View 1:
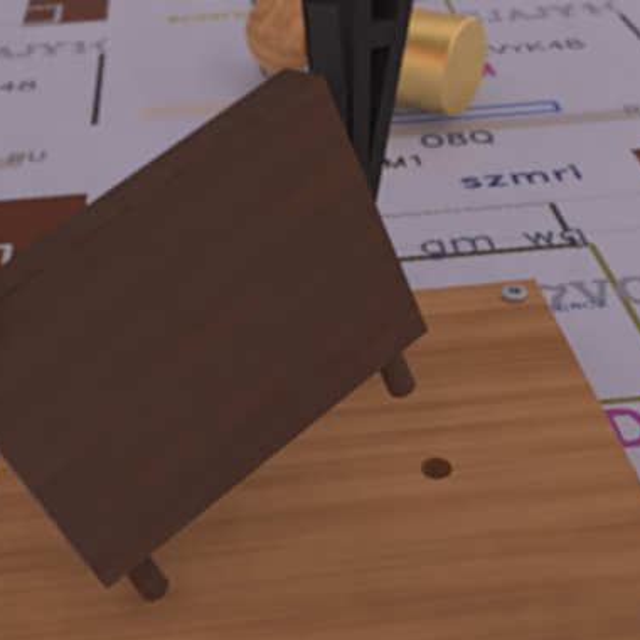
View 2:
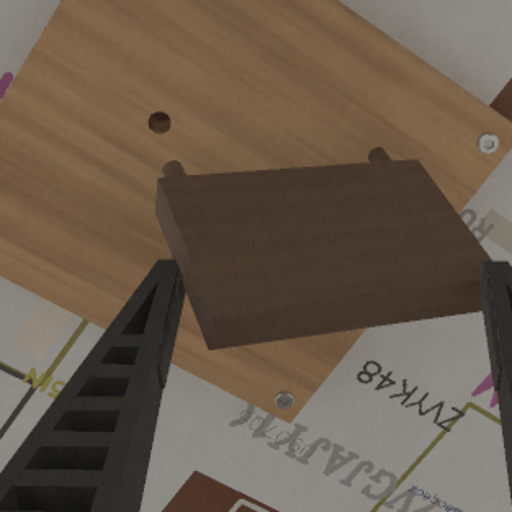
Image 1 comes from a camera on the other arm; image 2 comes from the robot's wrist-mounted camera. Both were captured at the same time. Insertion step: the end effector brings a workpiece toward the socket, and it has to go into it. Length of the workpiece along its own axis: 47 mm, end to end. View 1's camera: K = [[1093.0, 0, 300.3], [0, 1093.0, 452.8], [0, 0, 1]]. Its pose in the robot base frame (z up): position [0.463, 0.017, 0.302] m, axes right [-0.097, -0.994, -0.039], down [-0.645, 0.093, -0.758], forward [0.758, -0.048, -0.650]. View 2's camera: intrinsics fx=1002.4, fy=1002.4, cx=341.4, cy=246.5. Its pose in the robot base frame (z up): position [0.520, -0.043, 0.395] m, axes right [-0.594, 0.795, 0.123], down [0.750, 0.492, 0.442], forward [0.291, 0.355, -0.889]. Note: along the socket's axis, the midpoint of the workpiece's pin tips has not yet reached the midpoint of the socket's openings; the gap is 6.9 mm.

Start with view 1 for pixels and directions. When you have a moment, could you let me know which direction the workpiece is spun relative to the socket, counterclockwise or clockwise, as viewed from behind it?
Counterclockwise
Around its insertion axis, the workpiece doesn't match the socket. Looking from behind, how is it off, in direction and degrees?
Counter-clockwise by 29°
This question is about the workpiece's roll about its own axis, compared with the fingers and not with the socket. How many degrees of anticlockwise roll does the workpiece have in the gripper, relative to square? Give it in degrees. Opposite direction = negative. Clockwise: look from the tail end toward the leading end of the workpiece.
-11
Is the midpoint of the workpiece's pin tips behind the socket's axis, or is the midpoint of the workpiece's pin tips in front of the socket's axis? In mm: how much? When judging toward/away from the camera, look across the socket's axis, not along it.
In front, 8.6 mm
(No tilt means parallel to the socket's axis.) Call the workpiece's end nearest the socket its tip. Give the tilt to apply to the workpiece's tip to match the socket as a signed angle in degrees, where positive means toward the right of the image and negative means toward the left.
-21°
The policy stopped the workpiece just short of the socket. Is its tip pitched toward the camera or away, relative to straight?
Its tip is pitched toward the camera.
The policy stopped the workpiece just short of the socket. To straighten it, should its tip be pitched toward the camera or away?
Its tip should be pitched away from the camera.
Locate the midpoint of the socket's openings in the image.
(287, 483)
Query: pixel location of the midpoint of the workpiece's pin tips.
(285, 488)
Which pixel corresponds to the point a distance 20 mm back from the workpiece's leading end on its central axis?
(222, 379)
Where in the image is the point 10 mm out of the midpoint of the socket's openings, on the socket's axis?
(284, 431)
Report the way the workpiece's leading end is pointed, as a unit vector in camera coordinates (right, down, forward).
[0.39, 0.71, 0.59]
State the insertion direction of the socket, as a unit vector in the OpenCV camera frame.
[0.04, 0.76, 0.65]
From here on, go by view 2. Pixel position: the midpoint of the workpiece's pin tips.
(277, 160)
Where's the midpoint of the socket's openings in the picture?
(249, 177)
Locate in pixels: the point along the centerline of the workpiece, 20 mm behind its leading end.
(310, 218)
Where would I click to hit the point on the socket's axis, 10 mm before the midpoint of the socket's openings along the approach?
(251, 196)
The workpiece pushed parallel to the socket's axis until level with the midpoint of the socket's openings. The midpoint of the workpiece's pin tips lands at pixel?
(275, 148)
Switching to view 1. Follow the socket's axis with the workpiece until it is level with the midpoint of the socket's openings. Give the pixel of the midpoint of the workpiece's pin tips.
(287, 524)
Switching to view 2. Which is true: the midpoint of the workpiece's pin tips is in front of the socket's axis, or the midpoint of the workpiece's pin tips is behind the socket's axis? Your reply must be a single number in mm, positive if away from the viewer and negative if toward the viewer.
-5.9
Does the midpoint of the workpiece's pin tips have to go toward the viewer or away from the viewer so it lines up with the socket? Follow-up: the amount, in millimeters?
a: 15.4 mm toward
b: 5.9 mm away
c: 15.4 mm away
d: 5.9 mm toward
b
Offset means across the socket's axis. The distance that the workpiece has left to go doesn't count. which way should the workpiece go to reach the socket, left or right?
left
